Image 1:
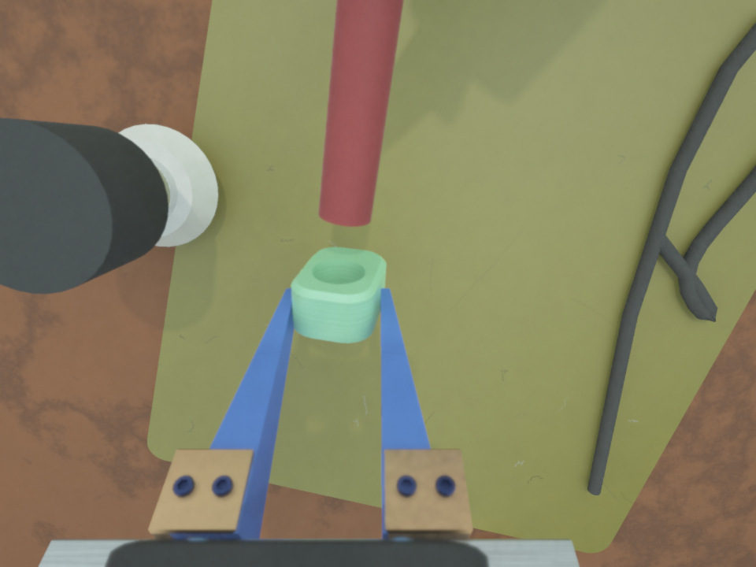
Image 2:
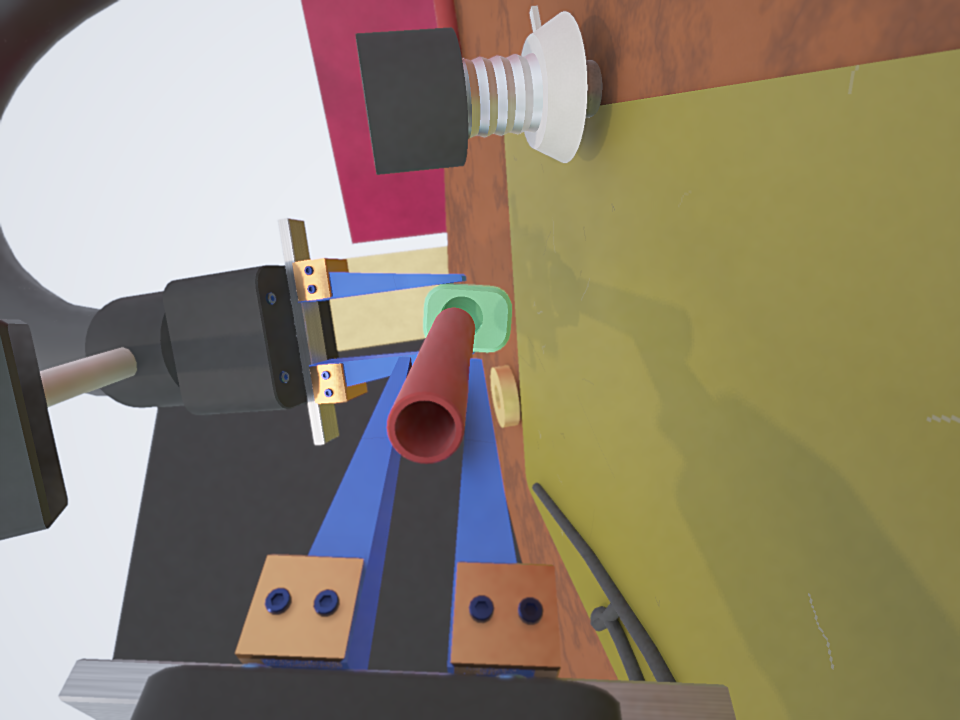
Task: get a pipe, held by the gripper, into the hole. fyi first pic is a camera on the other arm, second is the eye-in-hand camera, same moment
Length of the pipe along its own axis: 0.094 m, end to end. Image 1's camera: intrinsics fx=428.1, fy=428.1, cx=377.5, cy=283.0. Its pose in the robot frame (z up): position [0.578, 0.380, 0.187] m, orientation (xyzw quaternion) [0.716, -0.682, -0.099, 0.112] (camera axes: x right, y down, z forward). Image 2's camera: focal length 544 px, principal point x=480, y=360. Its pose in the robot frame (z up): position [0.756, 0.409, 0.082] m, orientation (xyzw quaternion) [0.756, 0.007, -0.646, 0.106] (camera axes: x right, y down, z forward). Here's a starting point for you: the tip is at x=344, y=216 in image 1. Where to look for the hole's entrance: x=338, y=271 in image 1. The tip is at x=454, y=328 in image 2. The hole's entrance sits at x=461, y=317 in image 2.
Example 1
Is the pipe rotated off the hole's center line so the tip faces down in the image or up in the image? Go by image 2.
up

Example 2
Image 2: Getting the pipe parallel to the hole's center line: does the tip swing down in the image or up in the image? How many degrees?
6° down

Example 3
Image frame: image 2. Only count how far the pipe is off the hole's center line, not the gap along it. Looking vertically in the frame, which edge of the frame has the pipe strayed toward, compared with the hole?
The bottom edge

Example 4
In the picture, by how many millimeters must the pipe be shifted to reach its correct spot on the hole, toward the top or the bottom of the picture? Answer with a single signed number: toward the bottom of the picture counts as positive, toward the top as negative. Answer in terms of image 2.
-2.0 mm

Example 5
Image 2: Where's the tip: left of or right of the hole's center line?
left

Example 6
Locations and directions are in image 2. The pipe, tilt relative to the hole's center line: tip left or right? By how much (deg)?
1° left
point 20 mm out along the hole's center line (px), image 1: x=339, y=211
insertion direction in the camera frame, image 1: [-0.05, 0.88, 0.48]
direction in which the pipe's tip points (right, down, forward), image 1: [-0.15, 0.87, 0.47]
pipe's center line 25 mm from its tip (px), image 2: x=449, y=345
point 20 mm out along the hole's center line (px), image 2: x=458, y=323
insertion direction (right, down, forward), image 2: [0.03, -0.18, 0.98]
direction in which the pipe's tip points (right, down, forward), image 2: [0.02, -0.27, 0.96]
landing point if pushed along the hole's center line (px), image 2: x=457, y=322
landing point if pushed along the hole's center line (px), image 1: x=344, y=274

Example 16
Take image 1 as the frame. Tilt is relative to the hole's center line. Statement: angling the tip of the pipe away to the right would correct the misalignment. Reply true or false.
true

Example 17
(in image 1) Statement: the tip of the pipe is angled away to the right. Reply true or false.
false
